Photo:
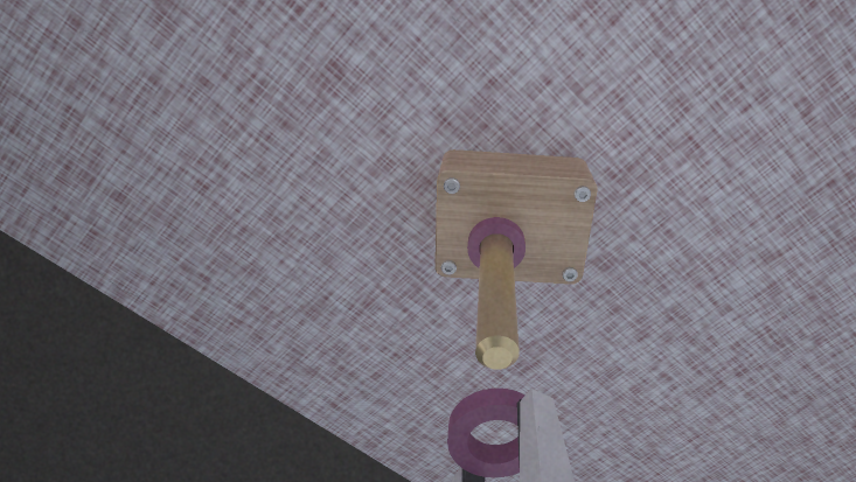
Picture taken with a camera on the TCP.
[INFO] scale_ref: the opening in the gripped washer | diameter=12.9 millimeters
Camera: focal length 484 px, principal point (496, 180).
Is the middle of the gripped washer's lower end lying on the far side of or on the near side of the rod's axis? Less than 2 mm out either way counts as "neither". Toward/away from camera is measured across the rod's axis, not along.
neither

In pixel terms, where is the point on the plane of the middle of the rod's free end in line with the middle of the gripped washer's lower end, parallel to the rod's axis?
(495, 359)

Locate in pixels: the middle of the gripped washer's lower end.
(496, 423)

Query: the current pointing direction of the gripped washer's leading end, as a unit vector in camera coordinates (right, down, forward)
[-0.03, -0.36, 0.93]

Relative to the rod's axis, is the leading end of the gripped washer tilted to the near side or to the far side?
far side

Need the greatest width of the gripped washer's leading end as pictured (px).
94 px

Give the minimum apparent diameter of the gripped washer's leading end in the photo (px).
71 px

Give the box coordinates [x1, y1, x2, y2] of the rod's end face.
[482, 346, 512, 369]

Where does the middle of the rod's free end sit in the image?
(497, 358)
